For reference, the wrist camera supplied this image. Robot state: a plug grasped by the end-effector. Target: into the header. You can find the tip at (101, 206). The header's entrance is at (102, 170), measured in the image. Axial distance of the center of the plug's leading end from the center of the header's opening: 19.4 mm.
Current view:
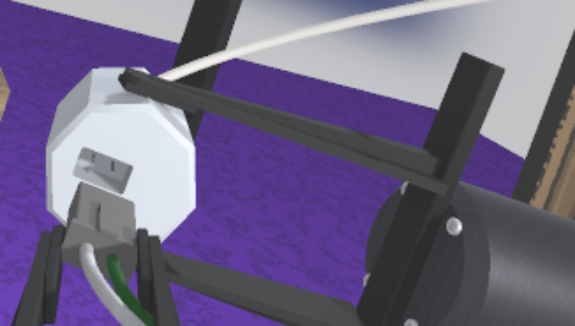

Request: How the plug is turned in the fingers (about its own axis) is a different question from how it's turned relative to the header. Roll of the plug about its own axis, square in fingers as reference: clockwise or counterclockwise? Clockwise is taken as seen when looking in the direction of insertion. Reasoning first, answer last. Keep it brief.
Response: Across its tip, its midline runs from (73, 195) to (129, 217)
Square in the fingers, that would run from (71, 205) to (131, 207)
So it's rolled about 20° clockwise
Final answer: clockwise
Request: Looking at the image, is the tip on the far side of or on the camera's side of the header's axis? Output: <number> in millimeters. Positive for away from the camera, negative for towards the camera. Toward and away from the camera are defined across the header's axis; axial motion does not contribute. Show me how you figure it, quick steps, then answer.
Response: Tip at (101, 206), header at (102, 170)
Gap along the axis ≈ 19.4 mm
Pushed straight in, it lands at (102, 178)
Its miss has a component of 7.6 px away from the camera
Scale that way ≈ 3.56 px/mm
Offset = 7.6 / 3.56 = 2.1 mm
Final answer: 2.1
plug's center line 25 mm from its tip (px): (99, 252)
